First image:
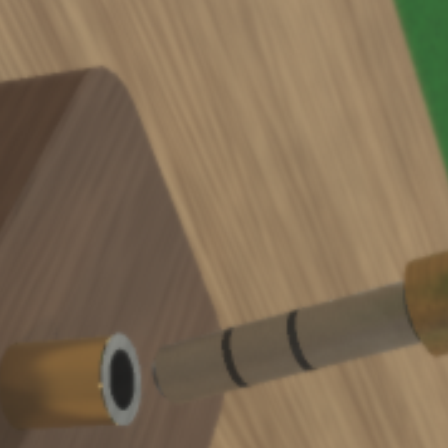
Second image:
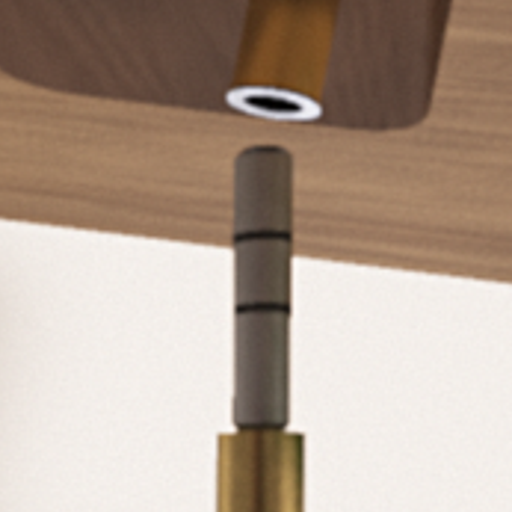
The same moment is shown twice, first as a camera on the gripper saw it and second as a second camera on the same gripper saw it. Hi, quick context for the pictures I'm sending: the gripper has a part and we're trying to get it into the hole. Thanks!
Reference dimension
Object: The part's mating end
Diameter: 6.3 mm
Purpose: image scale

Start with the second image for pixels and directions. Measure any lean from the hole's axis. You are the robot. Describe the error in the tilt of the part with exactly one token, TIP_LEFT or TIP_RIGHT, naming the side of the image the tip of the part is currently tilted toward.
TIP_LEFT
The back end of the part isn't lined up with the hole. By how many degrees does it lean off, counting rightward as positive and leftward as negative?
+11°
